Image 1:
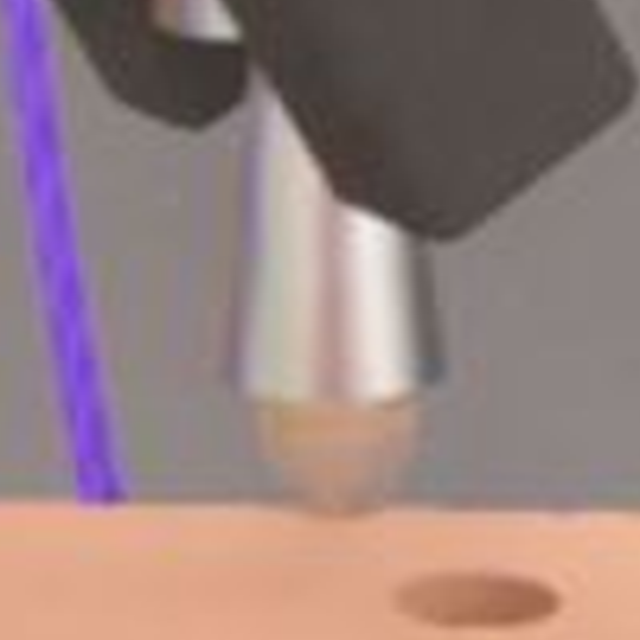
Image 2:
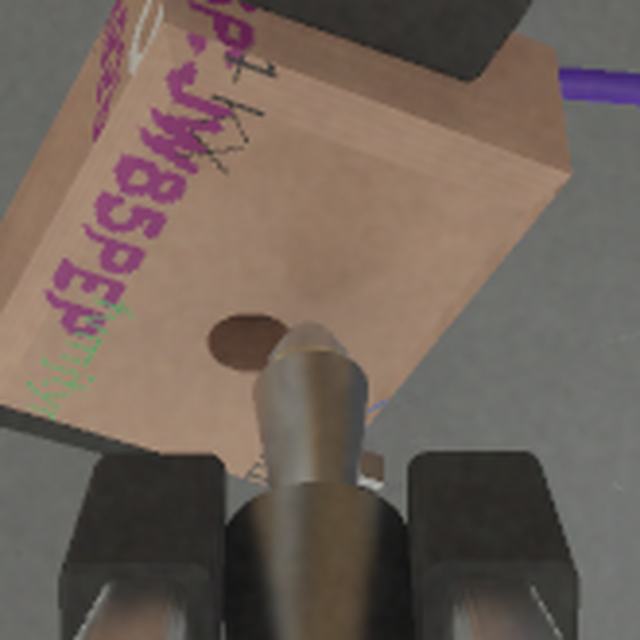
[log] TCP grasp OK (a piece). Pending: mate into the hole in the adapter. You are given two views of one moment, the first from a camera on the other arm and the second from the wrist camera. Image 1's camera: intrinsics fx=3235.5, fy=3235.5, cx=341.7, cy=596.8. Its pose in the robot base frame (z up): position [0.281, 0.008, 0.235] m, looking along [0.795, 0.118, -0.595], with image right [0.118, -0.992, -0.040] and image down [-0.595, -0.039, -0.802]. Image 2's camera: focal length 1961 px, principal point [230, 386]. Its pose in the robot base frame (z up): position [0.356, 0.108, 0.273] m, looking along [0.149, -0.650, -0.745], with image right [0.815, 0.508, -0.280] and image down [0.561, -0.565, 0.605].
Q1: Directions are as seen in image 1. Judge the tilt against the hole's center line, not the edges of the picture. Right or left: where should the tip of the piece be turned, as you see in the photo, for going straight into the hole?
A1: left

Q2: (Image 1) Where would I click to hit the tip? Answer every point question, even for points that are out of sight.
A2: [339, 507]

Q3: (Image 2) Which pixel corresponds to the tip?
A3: [308, 338]

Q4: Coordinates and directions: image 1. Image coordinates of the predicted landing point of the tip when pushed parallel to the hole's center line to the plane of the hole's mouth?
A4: [339, 578]

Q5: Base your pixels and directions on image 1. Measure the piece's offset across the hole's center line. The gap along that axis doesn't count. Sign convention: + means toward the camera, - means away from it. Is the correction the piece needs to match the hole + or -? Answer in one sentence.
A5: The correction is +.

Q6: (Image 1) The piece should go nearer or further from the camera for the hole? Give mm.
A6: Nearer, 2.1 mm.

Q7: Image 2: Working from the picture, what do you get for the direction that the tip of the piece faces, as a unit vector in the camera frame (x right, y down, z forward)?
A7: [0.00, -0.73, 0.68]

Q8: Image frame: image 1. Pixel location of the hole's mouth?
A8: [475, 599]

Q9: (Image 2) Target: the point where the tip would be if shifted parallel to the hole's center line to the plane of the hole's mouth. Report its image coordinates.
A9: [308, 309]

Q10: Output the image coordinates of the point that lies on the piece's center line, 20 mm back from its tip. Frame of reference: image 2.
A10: [316, 559]

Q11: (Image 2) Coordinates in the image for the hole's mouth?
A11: [251, 343]
